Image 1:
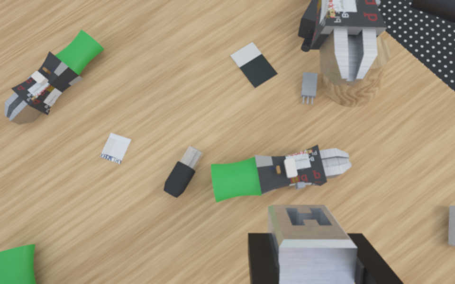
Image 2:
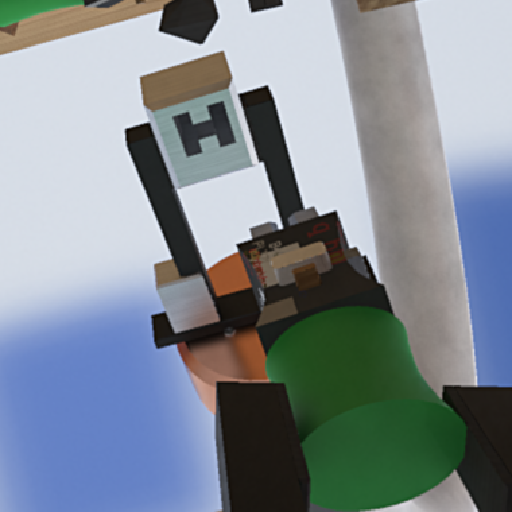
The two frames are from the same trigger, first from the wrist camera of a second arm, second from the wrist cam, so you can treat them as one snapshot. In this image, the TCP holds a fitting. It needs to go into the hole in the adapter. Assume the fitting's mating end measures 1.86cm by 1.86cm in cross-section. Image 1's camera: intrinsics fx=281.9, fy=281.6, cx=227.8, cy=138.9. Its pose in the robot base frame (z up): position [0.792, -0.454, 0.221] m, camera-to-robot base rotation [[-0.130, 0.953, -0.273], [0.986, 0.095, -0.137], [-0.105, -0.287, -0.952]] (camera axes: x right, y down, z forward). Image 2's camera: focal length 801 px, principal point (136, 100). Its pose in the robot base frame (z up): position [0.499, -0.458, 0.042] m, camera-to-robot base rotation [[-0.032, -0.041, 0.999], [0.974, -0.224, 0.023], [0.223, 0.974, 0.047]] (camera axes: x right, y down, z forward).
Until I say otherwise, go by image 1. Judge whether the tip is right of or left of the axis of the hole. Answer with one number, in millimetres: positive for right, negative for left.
15

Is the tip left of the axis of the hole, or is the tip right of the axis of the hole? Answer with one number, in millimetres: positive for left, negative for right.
-15

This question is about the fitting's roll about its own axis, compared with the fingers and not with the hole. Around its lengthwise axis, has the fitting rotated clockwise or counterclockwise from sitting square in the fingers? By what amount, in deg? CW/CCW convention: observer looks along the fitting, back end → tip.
21° counterclockwise

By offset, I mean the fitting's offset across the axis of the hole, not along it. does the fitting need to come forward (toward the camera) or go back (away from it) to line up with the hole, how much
forward, 6 mm

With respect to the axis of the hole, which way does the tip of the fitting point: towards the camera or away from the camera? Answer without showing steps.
Towards

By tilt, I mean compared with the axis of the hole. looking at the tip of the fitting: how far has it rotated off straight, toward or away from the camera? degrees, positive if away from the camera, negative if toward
-20°

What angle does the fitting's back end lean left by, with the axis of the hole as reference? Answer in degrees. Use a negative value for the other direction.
5

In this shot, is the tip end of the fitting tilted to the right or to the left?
It's tilted to the right.

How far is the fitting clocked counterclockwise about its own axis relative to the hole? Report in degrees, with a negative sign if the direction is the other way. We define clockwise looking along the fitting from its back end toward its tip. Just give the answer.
2
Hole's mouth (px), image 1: (307, 216)
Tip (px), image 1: (347, 82)
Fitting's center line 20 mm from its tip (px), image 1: (345, 41)
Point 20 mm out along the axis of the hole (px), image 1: (309, 178)
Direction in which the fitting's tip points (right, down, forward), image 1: [-0.01, 0.99, -0.15]
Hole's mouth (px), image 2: (204, 129)
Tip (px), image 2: (287, 235)
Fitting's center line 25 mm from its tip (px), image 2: (301, 270)
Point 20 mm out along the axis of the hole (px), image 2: (212, 161)
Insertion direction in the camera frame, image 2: [-0.06, -0.51, 0.86]
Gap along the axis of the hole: 66 mm
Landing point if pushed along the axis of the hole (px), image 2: (246, 113)
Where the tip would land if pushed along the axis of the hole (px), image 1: (337, 214)
